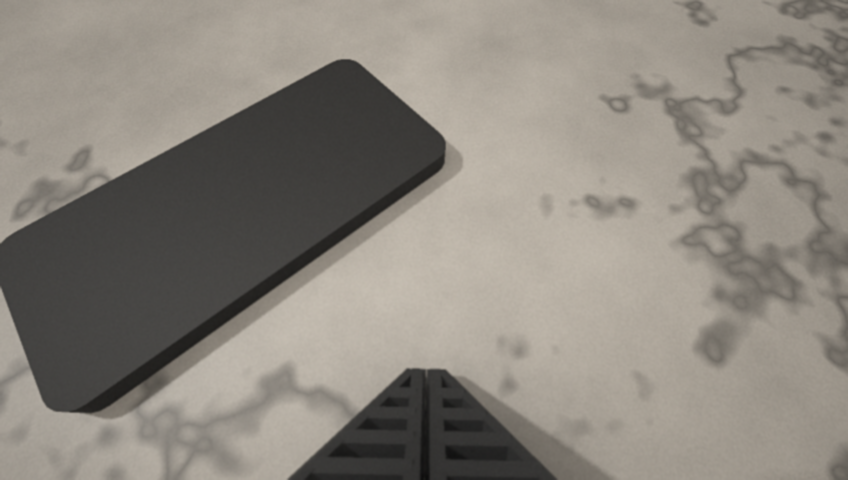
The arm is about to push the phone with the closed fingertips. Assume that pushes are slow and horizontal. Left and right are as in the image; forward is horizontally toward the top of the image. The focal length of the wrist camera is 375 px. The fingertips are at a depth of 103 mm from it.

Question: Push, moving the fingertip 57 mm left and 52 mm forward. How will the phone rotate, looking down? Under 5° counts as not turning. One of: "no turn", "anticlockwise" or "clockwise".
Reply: no turn
